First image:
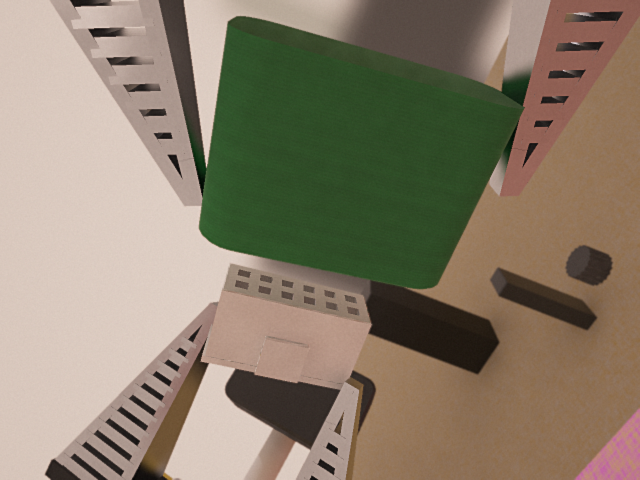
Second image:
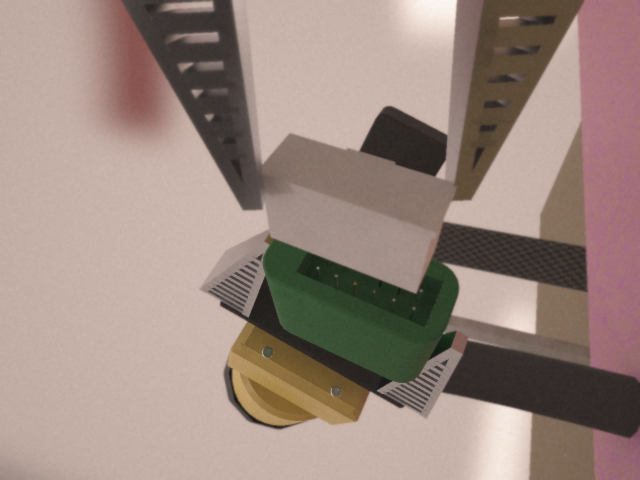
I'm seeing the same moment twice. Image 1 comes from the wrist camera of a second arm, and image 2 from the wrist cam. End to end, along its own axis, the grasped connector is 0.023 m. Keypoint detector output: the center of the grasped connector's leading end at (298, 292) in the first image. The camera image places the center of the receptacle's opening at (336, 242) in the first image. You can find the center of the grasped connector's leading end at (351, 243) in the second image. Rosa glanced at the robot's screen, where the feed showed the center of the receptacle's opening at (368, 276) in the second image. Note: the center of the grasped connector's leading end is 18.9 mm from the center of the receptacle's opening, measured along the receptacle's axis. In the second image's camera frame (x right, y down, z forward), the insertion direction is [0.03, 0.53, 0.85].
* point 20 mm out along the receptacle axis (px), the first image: (315, 305)
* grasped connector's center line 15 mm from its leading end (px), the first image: (283, 337)
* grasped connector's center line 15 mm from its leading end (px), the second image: (353, 202)
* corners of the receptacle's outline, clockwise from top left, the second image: (318, 232), (443, 281), (425, 327), (295, 271)
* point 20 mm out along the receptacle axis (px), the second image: (373, 240)
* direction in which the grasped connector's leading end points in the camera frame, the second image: [0.02, 0.64, 0.77]
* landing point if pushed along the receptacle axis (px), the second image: (349, 277)
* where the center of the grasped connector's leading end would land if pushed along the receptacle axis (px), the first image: (316, 232)
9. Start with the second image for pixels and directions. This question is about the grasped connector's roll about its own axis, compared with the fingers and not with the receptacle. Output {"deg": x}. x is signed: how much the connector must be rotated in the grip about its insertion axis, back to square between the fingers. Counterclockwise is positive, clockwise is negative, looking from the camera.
{"deg": 28}
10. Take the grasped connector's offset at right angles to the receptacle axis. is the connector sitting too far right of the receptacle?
no
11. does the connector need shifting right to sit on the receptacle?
yes
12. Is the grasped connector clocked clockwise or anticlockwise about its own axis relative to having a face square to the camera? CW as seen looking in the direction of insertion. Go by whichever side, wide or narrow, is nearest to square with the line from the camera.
clockwise
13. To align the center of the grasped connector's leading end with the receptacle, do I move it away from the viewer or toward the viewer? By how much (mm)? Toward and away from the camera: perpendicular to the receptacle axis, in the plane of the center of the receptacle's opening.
1 mm away
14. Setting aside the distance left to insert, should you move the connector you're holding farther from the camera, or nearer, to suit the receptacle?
Farther
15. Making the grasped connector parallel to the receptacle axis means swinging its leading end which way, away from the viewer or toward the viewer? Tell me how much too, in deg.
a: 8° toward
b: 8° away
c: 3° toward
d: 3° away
b
